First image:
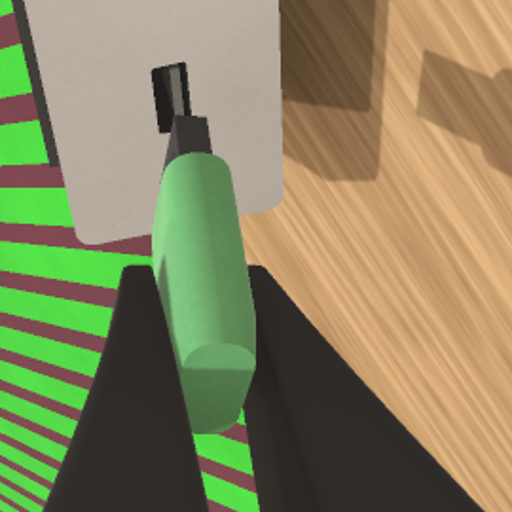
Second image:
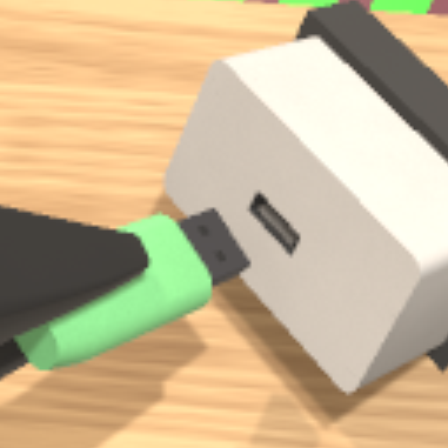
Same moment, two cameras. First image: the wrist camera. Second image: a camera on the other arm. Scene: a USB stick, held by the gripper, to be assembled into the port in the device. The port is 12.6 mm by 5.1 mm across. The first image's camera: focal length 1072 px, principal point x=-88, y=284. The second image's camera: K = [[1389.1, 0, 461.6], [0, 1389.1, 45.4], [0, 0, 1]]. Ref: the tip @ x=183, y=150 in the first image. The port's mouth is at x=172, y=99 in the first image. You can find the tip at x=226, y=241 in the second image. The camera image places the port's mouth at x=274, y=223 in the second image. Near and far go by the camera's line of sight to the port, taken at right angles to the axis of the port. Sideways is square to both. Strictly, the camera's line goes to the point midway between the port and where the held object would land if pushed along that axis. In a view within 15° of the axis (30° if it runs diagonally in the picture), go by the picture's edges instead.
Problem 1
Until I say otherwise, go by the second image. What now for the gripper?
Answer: Swing the USB stick's rear end 8 degrees farther from the camera, pivoting on its tip. Roll it 15 degrees counterclockwise, as seen from its rear end. Move the USB stick 0.8 mm farther from the camera. Then guide it straight in.
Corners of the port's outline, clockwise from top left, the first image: x=150, y=69, x=186, y=61, x=192, y=127, x=159, y=134
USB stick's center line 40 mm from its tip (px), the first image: x=208, y=356
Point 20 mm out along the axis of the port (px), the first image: x=198, y=188
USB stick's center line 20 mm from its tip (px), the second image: x=146, y=274
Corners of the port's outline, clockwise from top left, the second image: x=257, y=189, x=301, y=236, x=291, y=256, x=248, y=209
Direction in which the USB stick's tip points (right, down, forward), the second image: [0.51, -0.14, 0.85]
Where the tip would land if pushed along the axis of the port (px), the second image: x=277, y=222
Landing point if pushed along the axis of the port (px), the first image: x=167, y=97
